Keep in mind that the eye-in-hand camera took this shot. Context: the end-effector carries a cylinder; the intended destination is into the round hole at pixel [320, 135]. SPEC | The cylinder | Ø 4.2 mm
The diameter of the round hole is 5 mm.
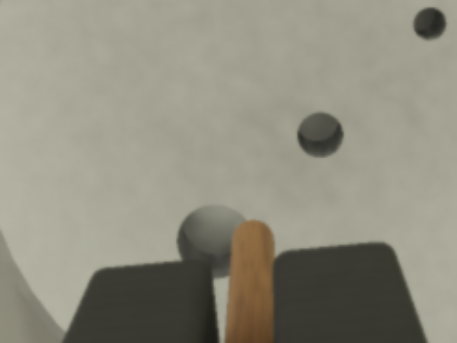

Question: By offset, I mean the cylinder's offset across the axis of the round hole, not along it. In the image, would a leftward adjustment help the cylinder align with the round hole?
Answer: No
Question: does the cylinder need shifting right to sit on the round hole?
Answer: yes
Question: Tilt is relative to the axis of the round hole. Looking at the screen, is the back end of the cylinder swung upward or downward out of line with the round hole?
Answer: upward
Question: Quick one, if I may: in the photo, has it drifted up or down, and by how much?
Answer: Down, 7.9 mm
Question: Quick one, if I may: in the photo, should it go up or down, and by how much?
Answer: Up, 7.9 mm
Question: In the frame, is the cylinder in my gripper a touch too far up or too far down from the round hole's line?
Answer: down
